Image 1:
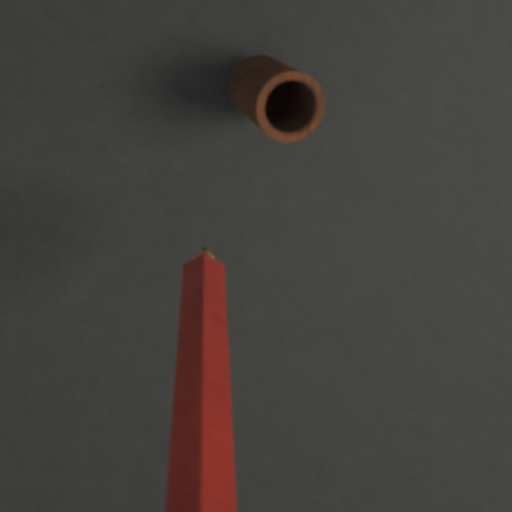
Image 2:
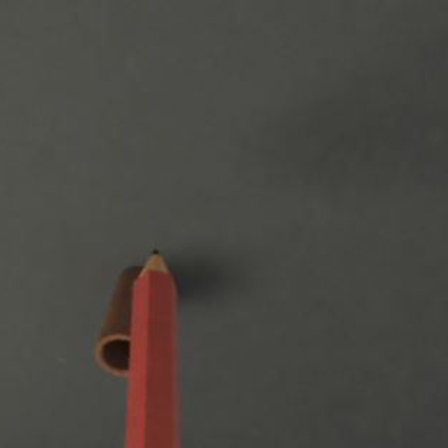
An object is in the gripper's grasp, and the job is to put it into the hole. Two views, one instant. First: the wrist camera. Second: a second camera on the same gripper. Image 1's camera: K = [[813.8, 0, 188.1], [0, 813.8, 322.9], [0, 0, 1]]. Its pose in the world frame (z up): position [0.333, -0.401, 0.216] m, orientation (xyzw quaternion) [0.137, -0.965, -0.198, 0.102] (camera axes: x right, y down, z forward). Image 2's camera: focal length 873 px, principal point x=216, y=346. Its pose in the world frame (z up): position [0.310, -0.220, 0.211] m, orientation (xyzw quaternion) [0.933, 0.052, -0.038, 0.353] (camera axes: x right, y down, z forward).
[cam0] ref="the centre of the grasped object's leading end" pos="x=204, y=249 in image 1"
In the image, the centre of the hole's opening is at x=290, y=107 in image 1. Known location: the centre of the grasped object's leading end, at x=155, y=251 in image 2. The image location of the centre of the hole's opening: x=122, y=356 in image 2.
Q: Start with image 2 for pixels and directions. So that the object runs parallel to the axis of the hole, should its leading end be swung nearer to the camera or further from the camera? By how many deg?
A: Nearer, 6°

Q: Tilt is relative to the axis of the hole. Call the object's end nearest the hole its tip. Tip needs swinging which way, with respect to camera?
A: Toward the camera.

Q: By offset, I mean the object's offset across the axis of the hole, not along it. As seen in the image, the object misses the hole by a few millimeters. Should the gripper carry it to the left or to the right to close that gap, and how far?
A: To the left, 0.9 mm

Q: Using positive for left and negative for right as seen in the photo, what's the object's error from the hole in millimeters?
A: -0.9 mm

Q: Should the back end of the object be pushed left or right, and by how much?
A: Left, 8°

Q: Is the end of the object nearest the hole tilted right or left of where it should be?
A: left

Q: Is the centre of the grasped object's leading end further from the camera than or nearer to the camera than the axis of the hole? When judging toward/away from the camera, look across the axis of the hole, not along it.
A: Nearer
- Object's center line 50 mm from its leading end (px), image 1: x=202, y=344
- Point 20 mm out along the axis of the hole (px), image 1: x=315, y=124
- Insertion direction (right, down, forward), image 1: [-0.14, -0.41, 0.90]
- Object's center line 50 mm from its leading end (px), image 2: x=153, y=378
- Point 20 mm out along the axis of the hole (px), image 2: x=108, y=406
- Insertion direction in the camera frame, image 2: [0.11, -0.65, 0.75]
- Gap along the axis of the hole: 0.2 mm
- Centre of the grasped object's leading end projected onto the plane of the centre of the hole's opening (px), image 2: x=155, y=250
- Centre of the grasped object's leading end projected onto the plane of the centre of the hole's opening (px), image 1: x=203, y=249
